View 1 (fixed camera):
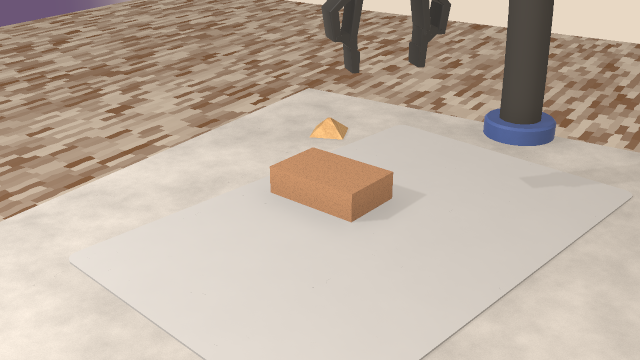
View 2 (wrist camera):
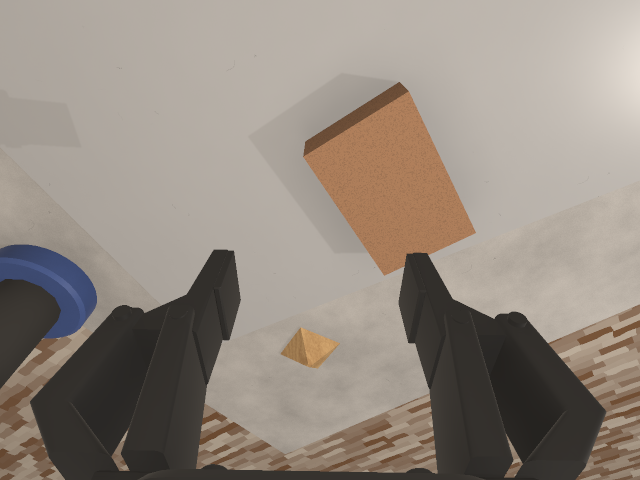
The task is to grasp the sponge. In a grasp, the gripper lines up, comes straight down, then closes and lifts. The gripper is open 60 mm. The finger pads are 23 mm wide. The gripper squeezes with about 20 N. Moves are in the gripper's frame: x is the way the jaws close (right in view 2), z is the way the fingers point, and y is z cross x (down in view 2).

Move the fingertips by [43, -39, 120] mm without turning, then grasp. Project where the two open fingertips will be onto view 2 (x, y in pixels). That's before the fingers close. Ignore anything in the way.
[345, 96] and [448, 98]

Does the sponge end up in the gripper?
No.
